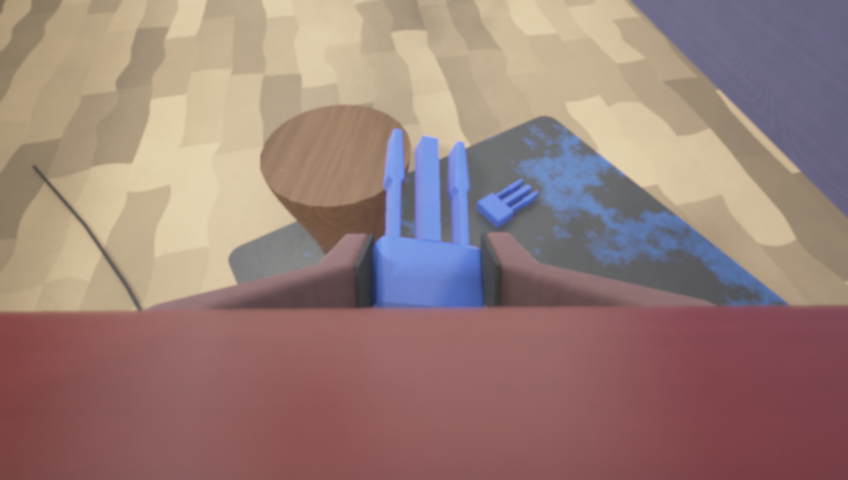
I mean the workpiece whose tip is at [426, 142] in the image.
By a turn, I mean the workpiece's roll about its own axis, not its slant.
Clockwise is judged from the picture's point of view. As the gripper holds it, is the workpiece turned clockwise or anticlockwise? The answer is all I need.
Clockwise
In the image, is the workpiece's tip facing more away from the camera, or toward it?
Away
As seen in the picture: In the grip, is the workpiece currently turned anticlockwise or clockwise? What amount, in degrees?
Clockwise, 19 degrees
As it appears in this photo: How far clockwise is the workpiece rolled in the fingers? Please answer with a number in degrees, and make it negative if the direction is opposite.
+19
